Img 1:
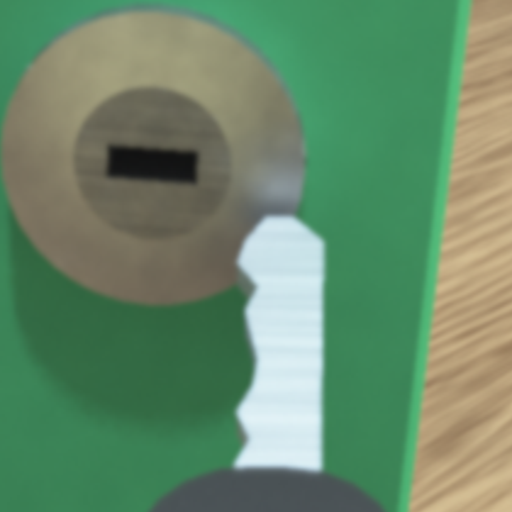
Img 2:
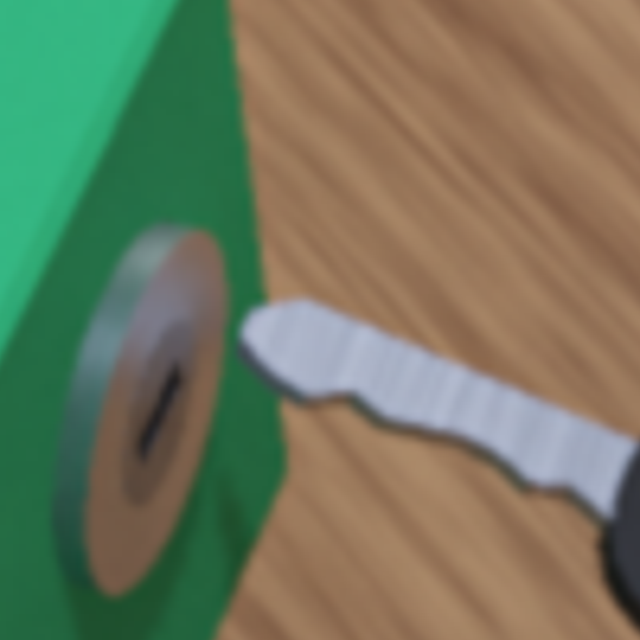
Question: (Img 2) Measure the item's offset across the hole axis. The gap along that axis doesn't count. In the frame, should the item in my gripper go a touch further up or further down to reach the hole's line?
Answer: down
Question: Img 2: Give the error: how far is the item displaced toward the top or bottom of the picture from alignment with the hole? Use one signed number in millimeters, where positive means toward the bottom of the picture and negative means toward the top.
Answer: -7 mm
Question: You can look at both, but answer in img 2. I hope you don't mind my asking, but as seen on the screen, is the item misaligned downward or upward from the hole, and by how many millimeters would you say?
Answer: Upward, 7 mm
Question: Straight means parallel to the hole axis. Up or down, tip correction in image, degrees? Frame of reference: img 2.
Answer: Down 8.9°
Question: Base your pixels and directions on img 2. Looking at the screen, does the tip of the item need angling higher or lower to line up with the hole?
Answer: Lower
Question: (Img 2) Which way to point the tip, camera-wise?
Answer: Away from the camera.
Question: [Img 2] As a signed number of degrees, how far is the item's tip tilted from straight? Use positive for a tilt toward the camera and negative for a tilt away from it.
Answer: +16.8°
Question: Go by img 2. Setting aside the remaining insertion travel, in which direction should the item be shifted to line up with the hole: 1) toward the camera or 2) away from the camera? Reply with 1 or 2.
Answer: 1
